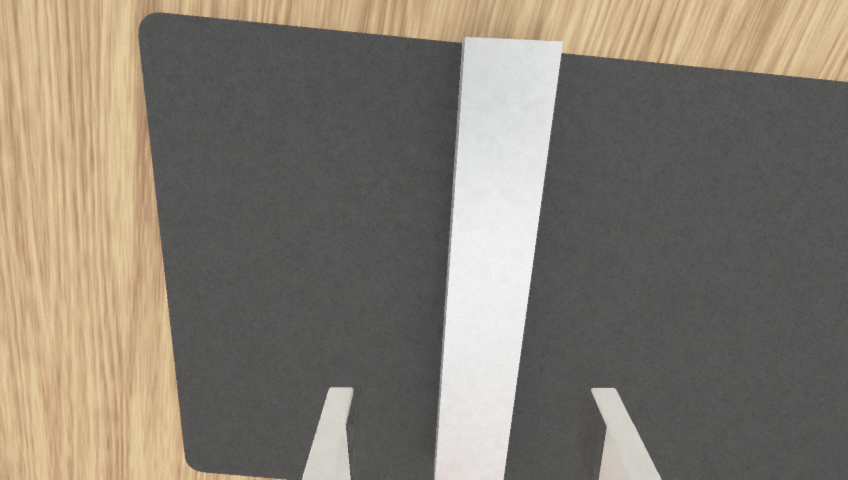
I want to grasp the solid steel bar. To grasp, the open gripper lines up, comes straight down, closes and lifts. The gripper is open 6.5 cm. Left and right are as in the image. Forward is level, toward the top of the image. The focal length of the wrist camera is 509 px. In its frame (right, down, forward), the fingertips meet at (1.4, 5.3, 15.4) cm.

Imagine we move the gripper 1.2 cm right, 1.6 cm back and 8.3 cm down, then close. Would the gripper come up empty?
Yes

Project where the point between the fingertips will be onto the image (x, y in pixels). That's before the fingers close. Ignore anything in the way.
(483, 317)

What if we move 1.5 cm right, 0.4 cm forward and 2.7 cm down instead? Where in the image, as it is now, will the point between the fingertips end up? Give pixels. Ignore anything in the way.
(510, 350)

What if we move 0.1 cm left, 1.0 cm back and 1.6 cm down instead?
(463, 405)

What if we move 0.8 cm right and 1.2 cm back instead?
(495, 443)
